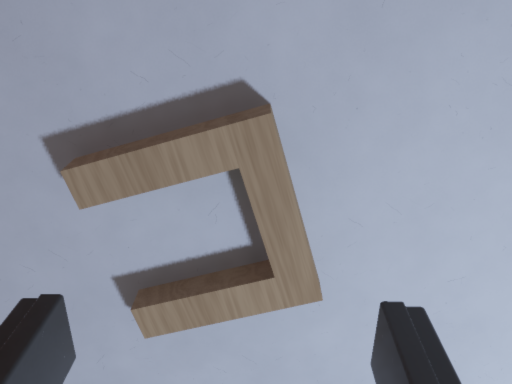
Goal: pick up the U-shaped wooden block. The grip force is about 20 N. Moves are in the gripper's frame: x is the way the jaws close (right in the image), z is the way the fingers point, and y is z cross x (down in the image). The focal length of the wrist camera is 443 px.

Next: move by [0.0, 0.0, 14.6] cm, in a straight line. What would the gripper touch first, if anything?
The U-shaped wooden block

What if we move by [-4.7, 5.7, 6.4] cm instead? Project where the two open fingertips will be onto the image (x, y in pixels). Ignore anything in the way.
[43, 324] and [223, 328]

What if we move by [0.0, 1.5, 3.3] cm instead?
[114, 295] and [348, 300]

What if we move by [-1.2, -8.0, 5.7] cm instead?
[64, 0] and [326, 3]

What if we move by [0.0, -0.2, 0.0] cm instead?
[69, 319] and [375, 326]
